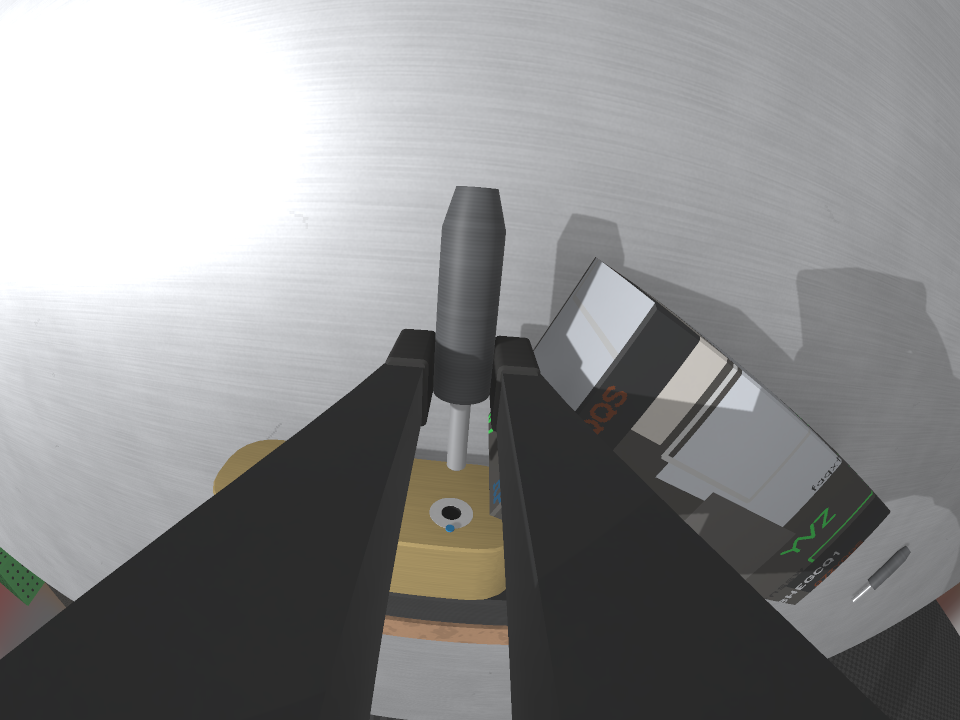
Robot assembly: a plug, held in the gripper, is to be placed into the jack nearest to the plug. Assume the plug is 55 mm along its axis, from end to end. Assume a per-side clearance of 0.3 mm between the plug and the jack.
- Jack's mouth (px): (451, 512)
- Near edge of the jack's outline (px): (450, 519)
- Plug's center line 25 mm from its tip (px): (463, 356)
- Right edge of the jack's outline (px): (461, 513)
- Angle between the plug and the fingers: 90°
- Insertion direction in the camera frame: [-0.10, 0.90, 0.42]
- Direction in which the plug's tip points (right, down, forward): [-0.08, 0.92, 0.38]
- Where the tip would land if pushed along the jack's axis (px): (451, 513)
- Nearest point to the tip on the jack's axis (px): (455, 466)
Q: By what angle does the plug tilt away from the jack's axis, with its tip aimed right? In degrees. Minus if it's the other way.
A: +1
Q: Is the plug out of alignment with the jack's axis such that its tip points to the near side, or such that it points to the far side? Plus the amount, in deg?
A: 2° to the near side
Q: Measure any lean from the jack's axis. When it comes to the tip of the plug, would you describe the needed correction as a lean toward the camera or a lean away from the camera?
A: Away
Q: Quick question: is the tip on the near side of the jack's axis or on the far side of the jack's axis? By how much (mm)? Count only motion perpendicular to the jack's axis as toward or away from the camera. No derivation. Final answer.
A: 0.1 mm to the near side
